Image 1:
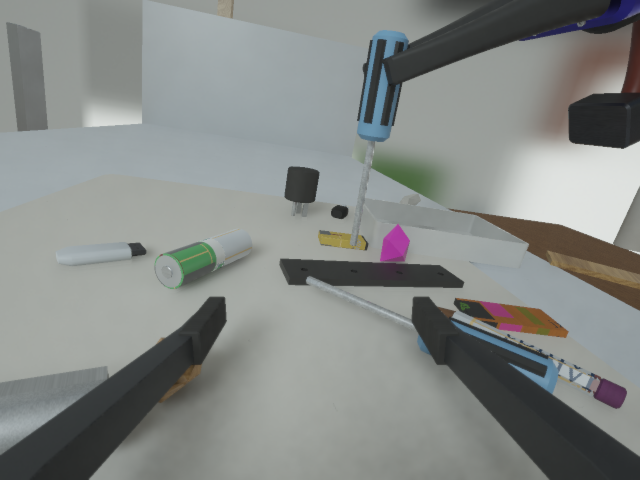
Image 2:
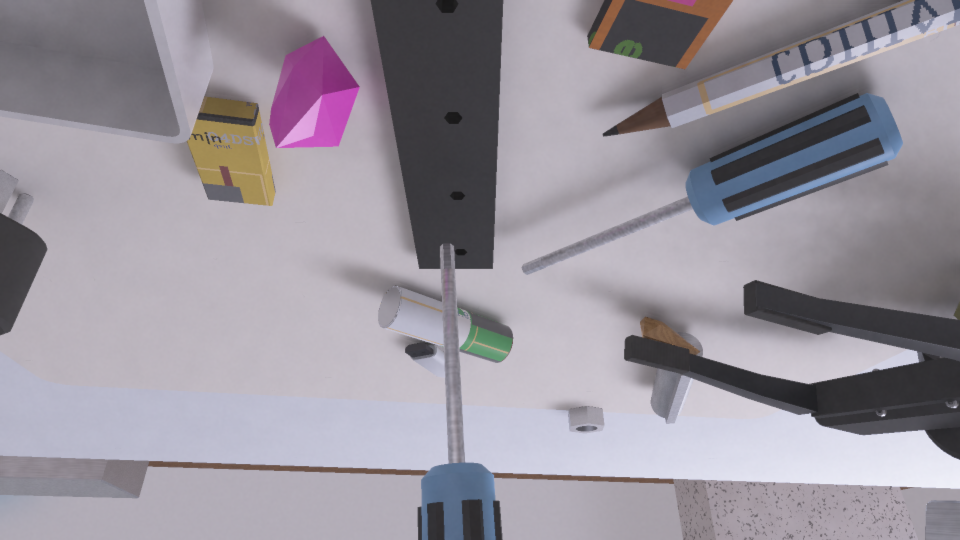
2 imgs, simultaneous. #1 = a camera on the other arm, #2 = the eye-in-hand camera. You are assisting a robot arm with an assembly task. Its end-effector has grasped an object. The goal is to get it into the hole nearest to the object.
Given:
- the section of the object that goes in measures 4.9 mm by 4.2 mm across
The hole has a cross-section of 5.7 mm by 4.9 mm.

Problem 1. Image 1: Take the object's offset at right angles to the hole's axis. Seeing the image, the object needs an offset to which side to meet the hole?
The right
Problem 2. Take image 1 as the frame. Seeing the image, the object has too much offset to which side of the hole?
The left
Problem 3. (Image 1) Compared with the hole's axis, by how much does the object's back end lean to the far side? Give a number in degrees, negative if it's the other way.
-5
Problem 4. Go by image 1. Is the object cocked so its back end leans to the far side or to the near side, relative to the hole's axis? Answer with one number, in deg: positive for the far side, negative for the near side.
-5
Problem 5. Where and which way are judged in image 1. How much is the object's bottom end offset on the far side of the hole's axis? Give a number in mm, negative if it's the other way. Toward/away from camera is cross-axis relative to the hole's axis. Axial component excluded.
1.5
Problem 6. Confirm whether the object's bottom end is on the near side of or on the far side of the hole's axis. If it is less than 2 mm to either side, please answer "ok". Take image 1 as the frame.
ok
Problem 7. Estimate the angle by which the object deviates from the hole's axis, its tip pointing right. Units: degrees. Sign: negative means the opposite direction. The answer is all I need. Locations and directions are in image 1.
1
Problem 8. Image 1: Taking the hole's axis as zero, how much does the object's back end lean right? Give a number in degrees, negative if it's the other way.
-1
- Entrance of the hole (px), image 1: [354, 271]
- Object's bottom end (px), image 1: [352, 244]
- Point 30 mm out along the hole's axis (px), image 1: [362, 232]
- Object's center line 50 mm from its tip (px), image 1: [365, 175]
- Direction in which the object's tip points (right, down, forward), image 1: [-0.13, 0.91, 0.40]
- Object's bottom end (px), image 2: [446, 245]
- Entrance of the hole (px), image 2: [457, 195]
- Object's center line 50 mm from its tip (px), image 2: [453, 387]
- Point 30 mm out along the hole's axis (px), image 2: [455, 268]
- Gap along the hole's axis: 18.9 mm
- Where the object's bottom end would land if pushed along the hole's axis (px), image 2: [448, 201]
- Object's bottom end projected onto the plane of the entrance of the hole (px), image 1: [347, 269]
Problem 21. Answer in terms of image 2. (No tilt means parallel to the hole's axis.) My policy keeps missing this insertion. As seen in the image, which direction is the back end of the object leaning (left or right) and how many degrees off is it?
Right, 4 degrees
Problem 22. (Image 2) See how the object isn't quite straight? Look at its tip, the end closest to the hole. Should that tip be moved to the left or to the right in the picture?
Right
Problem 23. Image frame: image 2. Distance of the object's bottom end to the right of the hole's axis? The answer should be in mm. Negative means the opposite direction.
-3.2
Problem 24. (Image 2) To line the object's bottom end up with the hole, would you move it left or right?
Right
